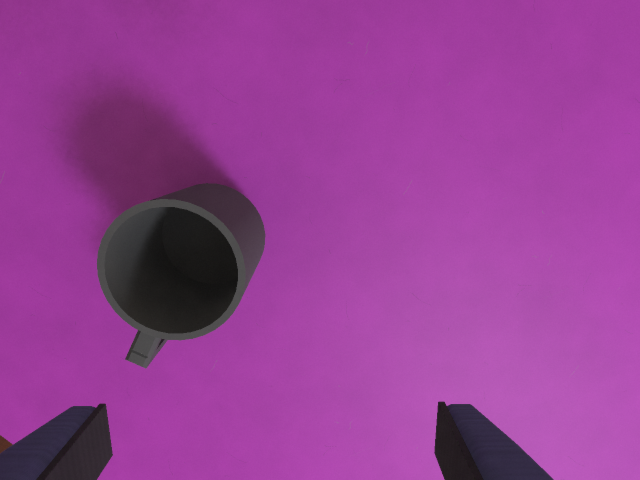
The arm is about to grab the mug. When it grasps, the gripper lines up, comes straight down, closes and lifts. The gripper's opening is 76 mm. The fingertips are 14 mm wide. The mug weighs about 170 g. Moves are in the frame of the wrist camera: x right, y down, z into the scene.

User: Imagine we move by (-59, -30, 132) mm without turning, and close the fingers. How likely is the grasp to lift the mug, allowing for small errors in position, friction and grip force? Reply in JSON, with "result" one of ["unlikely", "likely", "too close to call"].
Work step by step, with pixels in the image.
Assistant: Open fingertips: (125, 264) and (262, 264)
Their height above the table: 41 mm
Way in: clear.
The fingers overlap it by 36 mm from their tips.
Width at the pads: 68 mm
Once gripped, the pads press on it head-on.
Weight: about 170 g
Center of mass: (193, 258), 3 mm horizontally from the middle of where it's gripped
The pads can hold that.
Answer: {"result": "likely"}
